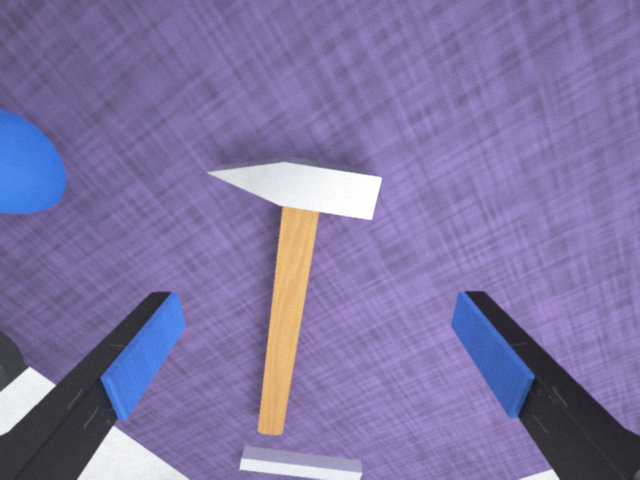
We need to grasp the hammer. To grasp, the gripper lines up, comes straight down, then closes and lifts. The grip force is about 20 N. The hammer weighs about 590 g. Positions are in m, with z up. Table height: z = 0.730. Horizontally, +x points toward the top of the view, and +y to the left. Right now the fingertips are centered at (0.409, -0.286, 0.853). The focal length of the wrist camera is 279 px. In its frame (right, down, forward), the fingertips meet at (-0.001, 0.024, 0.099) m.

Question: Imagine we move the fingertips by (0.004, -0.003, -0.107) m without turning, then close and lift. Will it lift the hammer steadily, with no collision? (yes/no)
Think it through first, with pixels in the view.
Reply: Open fingertips: (253, 208) and (391, 208)
Their height above the table: 0.016 m
Way in: clear.
The fingers overlap it by 0.012 m from their tips.
Width at the pads: 0.064 m
Once gripped, the pads press on it about 10° from head-on.
Weight: about 590 g
Center of mass: (305, 208), 0.014 m horizontally from the middle of where it's gripped
The pads can hold that.
Answer: yes

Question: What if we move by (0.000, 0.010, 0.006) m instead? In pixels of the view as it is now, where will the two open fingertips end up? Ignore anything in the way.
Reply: (144, 320) and (431, 319)

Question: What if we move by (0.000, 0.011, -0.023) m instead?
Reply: (179, 276) and (403, 275)

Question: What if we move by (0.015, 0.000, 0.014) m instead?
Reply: (150, 297) and (485, 296)

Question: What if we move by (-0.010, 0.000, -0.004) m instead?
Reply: (192, 323) and (443, 322)
